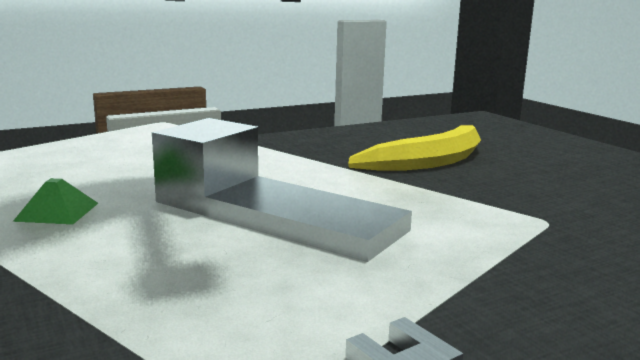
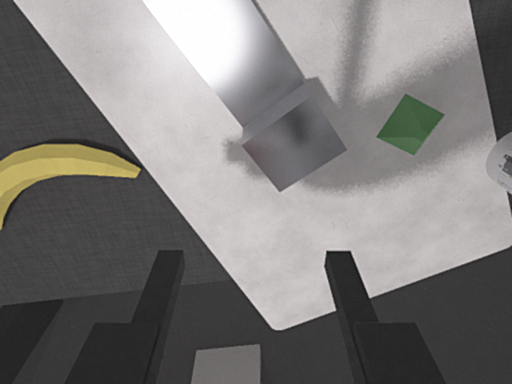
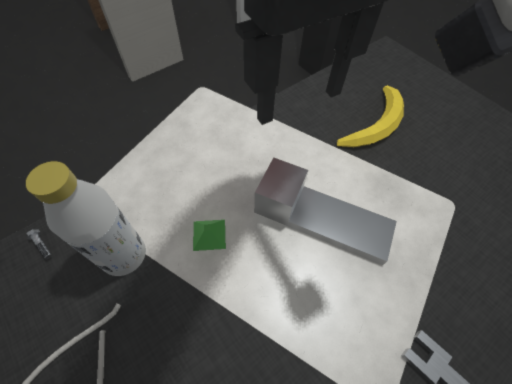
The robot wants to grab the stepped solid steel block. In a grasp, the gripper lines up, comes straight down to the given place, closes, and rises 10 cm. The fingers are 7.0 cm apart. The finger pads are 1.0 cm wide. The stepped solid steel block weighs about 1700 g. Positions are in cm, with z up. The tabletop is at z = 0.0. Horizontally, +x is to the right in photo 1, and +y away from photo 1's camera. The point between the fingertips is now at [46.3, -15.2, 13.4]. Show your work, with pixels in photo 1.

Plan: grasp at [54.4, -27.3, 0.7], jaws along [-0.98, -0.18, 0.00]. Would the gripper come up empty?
Open fingertips: [293, 243] and [411, 236]
Their height above the table: 0.7 cm
Way in: clear.
The fingers overlap it by 0.6 cm from their tips.
They meet a corner or a slope.
That's too steep for friction to hold.
Answer: Yes
